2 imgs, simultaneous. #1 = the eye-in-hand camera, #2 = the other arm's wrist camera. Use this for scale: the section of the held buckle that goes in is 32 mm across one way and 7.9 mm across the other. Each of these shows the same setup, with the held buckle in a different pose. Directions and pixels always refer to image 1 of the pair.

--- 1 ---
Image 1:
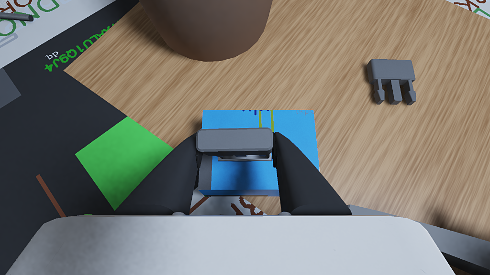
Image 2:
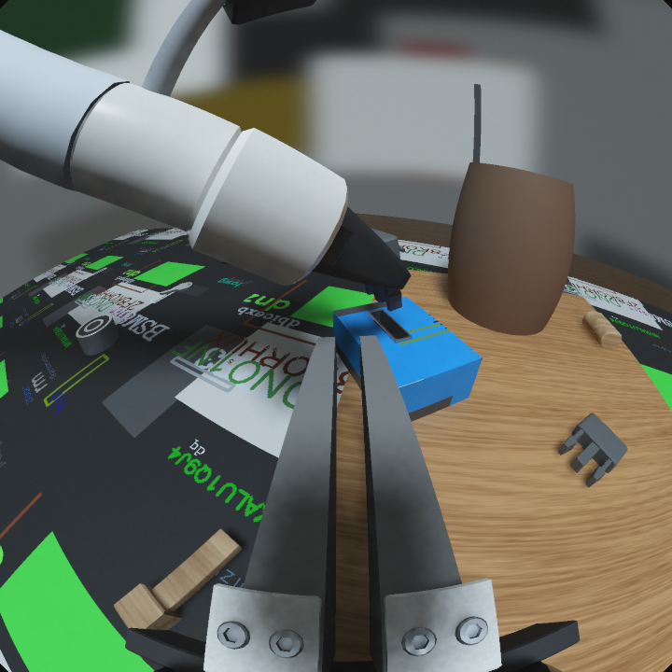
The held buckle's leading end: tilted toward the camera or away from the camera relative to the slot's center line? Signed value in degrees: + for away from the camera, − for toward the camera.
10.3
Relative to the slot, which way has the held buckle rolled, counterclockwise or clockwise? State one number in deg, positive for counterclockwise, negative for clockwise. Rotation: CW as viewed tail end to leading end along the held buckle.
0.0
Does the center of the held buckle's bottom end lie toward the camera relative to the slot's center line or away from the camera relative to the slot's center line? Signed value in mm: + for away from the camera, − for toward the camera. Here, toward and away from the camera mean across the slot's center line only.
-3.5
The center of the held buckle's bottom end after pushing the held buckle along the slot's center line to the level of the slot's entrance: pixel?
[241, 157]

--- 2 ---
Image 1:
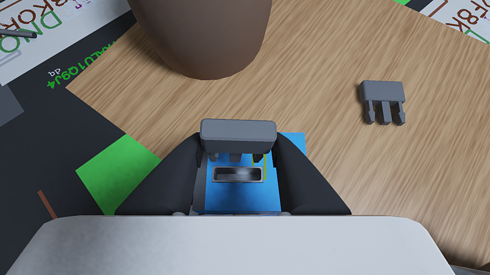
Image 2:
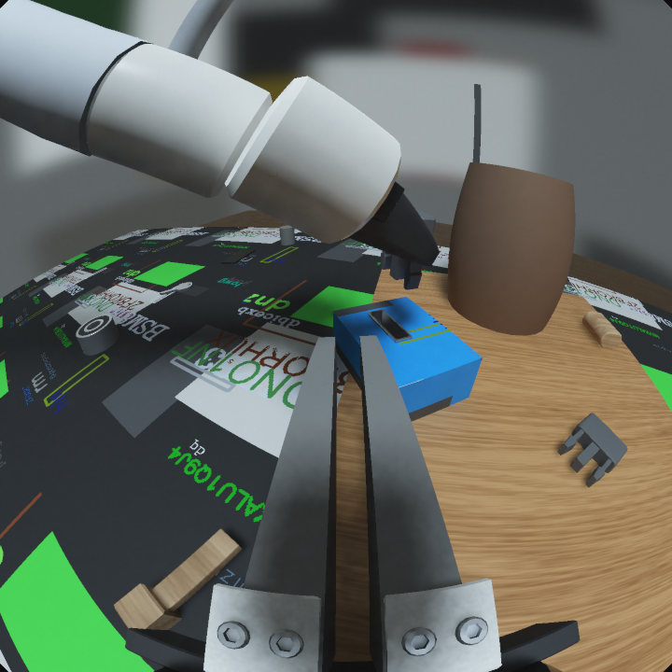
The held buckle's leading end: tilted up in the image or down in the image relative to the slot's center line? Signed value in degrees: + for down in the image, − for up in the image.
1.7
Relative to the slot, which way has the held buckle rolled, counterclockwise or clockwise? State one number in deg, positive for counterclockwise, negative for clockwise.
0.7
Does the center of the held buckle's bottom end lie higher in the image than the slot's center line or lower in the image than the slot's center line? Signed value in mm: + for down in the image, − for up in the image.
-4.5
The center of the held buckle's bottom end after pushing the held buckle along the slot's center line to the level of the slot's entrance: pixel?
[236, 167]

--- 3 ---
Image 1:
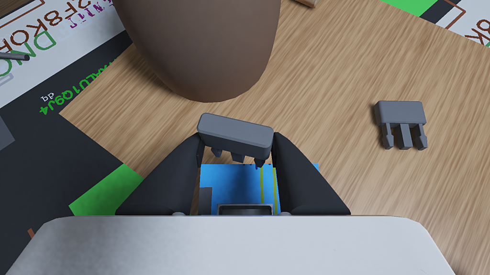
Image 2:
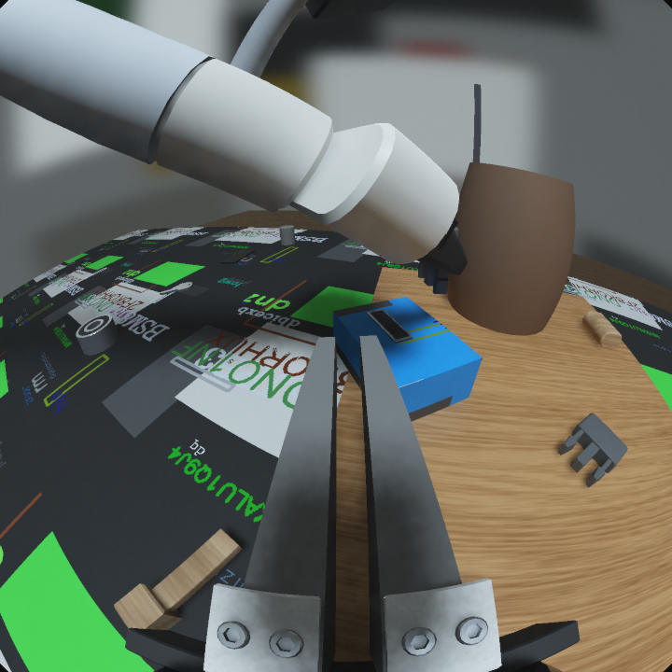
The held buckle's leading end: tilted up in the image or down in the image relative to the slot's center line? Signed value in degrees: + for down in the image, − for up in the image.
1.0
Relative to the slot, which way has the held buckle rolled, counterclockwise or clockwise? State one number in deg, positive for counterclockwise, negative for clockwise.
-15.1
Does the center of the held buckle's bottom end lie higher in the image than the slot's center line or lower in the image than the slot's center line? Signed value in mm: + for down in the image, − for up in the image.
-31.2
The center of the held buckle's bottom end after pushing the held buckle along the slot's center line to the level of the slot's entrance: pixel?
[241, 165]

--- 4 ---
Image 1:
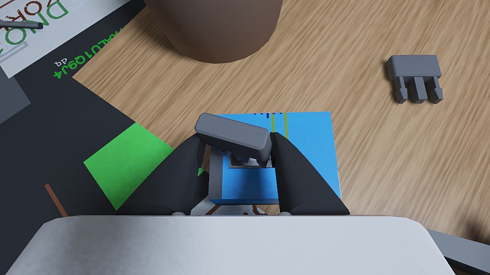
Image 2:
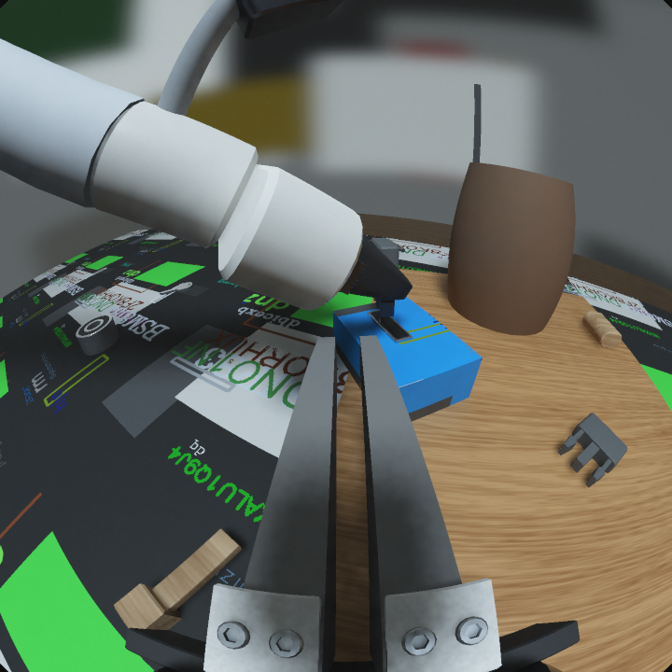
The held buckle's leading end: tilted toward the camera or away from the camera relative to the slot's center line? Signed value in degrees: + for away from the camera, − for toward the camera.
-1.8
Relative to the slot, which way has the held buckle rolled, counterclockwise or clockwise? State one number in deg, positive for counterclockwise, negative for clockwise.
-20.1
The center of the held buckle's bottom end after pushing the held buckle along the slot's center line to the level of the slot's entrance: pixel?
[245, 159]
